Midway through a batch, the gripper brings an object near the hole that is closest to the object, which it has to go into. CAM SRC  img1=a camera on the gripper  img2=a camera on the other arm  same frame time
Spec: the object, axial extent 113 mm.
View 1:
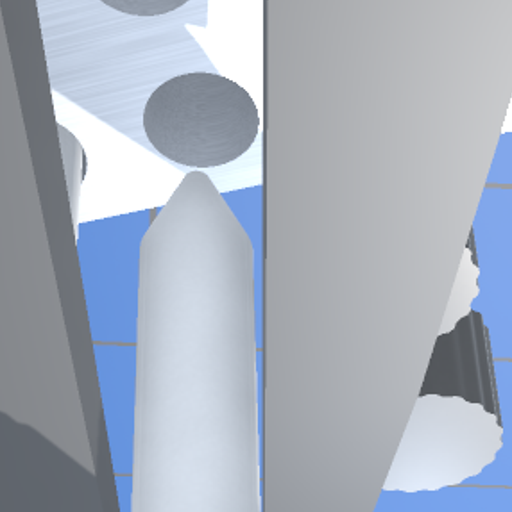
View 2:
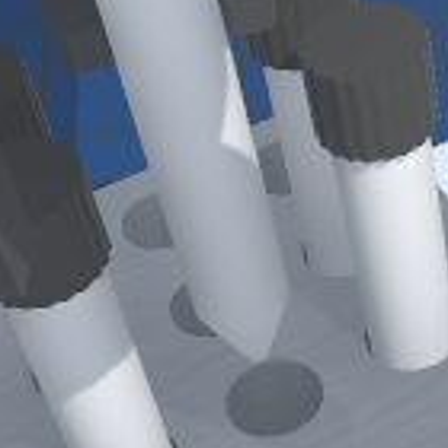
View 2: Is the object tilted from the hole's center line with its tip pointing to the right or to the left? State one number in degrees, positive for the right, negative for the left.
0

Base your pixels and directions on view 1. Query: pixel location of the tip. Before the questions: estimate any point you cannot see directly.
[196, 181]

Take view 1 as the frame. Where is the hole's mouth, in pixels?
[201, 121]

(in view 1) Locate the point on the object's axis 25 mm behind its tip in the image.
[196, 317]

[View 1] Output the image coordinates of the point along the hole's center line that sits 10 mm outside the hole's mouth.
[201, 170]

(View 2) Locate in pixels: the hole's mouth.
[274, 397]

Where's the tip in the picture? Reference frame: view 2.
[257, 352]

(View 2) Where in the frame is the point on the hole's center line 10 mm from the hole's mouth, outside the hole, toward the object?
[263, 358]

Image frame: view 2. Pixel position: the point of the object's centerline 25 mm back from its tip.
[226, 243]

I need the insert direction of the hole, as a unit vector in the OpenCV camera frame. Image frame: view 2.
[0.12, 0.71, 0.70]

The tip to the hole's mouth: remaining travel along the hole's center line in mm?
12 mm

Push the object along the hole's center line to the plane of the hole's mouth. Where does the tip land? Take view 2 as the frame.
[270, 399]

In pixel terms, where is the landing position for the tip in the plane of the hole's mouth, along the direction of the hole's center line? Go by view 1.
[196, 122]
